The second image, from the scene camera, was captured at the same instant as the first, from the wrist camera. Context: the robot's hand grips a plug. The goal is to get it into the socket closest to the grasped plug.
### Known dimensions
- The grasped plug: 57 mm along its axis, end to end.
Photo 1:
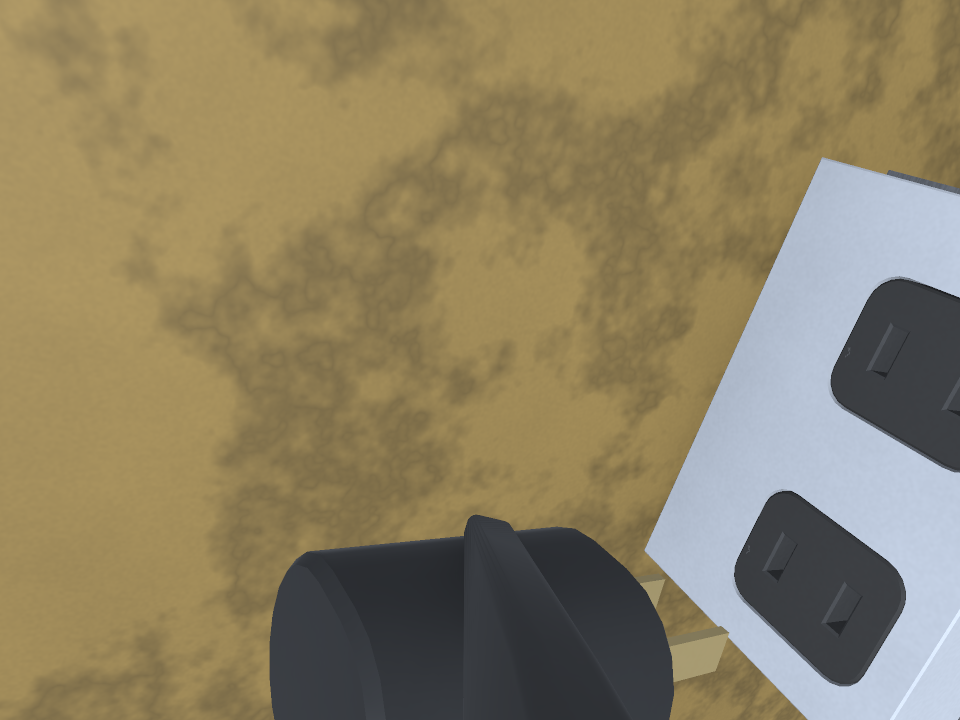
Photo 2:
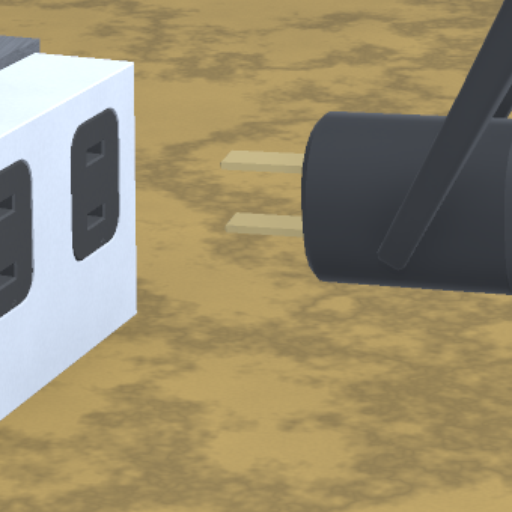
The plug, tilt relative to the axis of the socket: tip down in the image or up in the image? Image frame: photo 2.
Down

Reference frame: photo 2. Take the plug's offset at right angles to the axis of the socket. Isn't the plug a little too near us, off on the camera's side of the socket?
No

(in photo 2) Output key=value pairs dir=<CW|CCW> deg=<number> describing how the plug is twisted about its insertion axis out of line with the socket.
dir=CCW deg=5

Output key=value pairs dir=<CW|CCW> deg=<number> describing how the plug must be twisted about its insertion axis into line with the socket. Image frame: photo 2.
dir=CW deg=5

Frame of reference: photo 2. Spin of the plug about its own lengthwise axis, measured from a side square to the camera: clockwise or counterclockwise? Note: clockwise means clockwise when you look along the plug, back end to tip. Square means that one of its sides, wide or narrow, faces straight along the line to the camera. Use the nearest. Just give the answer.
Counterclockwise

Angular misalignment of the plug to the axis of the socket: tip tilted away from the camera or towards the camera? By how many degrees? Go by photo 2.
Towards, 2 degrees

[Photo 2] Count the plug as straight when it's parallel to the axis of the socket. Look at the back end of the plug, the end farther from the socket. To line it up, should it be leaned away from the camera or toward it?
Toward it

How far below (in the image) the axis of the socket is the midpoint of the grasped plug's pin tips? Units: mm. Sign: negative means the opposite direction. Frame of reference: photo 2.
-1.7

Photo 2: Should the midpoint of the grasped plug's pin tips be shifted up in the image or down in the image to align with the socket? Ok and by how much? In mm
Down, 1.7 mm
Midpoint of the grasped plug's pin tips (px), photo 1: (687, 619)
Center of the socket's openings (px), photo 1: (809, 582)
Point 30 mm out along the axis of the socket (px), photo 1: (675, 593)
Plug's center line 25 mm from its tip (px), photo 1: (550, 648)
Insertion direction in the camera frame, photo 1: [0.85, 0.10, 0.52]
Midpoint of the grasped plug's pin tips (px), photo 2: (227, 191)
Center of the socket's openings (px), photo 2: (96, 184)
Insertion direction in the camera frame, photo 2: [-0.90, -0.11, 0.43]
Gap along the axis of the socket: 25.0 mm
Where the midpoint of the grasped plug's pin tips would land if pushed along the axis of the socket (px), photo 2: (106, 177)
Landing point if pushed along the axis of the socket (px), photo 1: (796, 608)
